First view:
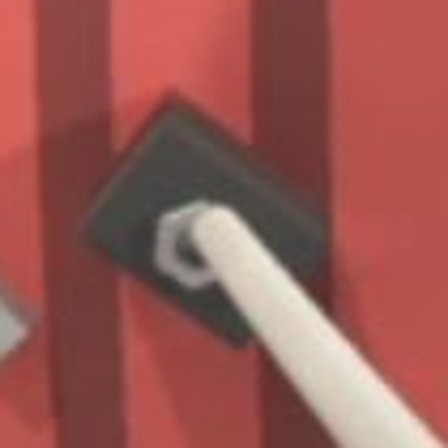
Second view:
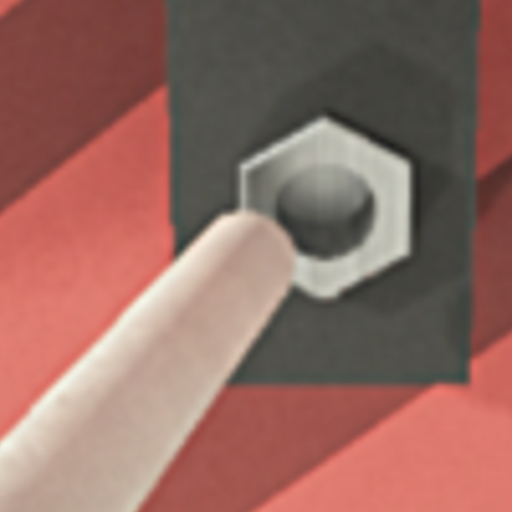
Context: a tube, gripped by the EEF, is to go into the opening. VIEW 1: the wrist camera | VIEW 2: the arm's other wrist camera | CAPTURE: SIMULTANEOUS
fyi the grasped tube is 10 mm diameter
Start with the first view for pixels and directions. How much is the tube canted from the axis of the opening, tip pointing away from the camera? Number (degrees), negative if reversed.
+1
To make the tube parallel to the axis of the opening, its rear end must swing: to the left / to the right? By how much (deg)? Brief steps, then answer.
Tip at (216, 231)
50 mm back along its center line: (281, 314)
If it were straight, that would be at (215, 320)
The difference has a component of 65.9 px to the right
At about 6.02 px/mm, that's 65.9 / 6.02 = 10.9 mm
Its rear end leans asin(10.9 / 50) = 13° that way, so its tip points to the left
So: 13 degrees left
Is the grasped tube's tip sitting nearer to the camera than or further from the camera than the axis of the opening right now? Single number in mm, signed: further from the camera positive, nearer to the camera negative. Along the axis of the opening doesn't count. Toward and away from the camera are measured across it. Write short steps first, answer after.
The first view: tip at (216, 231), opening at (197, 247)
The second view: tip at (246, 262), opening at (325, 212)
Let g be the gap along the axis, d the offset away from the first view's camera, and s the offset to the right in the first view
s ≈ 3.7 mm
In the first view it looks -3.6 mm out along the axis: 0.32 g + 0.95 d - 0.02 s = -3.6
In the second view it looks 4.2 mm out along the axis: 0.32 g - 0.47 d - 0.82 s = 4.2
Solving: g = 11.5 mm, d = -7.6 mm
So: -7.6
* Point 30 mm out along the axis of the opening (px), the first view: (195, 295)
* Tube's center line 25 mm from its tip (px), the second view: (206, 311)
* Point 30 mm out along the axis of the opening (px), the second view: (335, 316)
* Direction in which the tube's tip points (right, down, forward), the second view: [0.23, -0.21, 0.95]
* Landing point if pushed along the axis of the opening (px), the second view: (245, 225)
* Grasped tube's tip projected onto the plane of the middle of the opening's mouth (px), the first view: (216, 215)
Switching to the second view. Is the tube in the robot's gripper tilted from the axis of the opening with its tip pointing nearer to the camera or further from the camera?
Further
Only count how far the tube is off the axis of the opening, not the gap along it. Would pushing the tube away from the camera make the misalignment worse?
Yes
